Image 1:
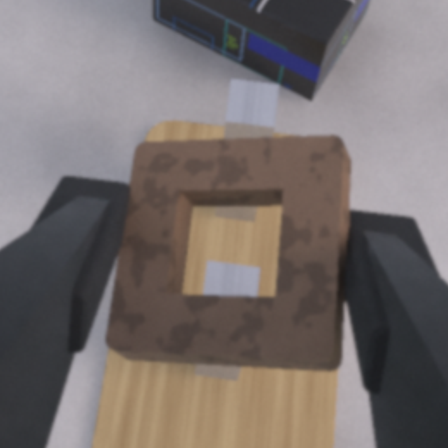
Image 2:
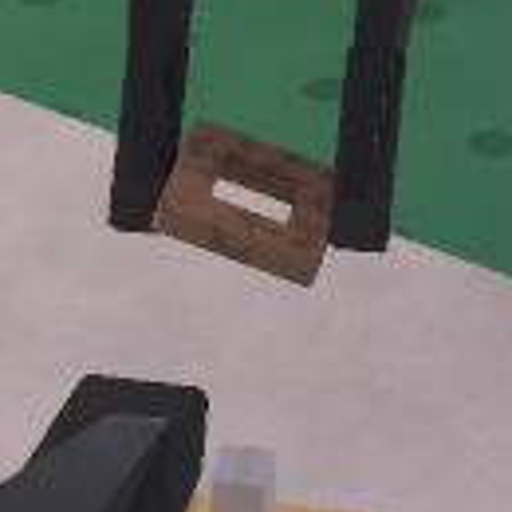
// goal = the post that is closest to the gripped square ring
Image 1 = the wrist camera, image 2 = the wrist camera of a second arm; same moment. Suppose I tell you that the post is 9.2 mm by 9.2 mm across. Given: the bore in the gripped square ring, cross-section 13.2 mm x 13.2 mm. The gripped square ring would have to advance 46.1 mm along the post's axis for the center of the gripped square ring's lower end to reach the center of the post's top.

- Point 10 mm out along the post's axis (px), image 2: (239, 421)
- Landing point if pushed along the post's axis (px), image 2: (257, 426)
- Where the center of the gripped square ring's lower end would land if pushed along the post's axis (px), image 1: (220, 347)
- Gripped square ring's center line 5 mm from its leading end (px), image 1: (225, 242)
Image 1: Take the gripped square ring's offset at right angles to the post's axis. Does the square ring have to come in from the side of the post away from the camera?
No
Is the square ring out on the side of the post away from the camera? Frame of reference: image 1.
No
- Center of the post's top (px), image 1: (230, 289)
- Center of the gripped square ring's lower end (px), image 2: (246, 213)
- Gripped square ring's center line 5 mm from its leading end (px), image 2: (256, 189)
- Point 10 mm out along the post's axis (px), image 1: (234, 271)
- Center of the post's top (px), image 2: (242, 464)
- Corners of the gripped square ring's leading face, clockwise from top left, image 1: (150, 159), (352, 153), (342, 373), (120, 360)
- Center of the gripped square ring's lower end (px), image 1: (237, 256)
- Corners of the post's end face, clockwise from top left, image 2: (222, 444), (273, 450), (263, 486), (210, 480)
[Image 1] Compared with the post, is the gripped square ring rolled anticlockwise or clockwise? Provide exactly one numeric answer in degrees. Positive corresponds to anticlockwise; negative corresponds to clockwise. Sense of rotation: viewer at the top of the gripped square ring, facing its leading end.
1
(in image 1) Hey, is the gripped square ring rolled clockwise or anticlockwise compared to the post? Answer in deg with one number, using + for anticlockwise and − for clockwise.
1
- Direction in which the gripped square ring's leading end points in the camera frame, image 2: [-0.30, 0.74, 0.60]
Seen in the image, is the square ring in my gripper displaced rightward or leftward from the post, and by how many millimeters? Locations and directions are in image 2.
Rightward, 3.0 mm
